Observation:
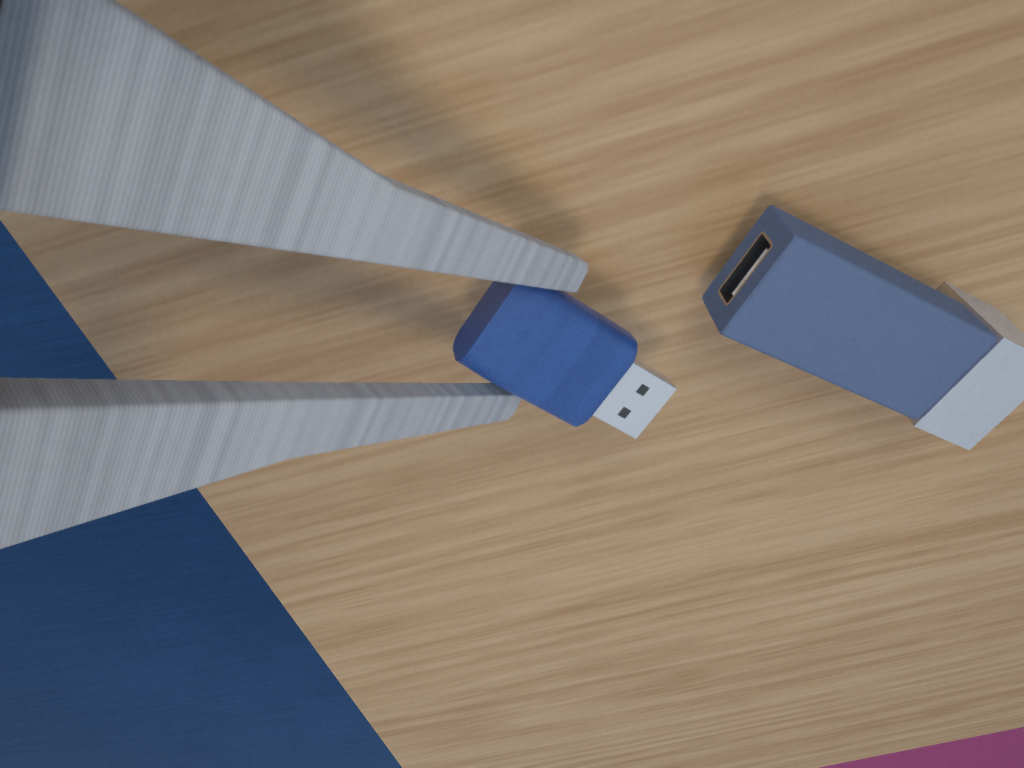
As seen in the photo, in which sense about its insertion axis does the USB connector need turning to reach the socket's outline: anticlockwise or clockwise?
clockwise

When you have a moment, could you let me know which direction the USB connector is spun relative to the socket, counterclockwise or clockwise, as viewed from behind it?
Counterclockwise

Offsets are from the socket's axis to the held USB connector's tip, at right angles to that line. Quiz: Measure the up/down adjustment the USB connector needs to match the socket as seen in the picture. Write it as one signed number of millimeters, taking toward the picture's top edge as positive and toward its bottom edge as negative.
+28.7 mm

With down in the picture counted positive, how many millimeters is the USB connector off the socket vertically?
28.7 mm

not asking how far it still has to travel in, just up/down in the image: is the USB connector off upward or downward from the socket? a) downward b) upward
a

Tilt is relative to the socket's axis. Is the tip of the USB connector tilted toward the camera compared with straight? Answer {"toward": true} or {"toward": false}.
{"toward": false}

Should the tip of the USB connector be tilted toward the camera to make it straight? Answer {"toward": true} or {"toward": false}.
{"toward": true}

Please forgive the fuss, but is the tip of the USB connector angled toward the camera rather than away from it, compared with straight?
No

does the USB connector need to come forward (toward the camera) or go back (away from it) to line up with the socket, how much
forward, 5.0 mm

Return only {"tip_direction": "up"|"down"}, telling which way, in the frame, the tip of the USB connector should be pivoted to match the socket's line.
{"tip_direction": "up"}
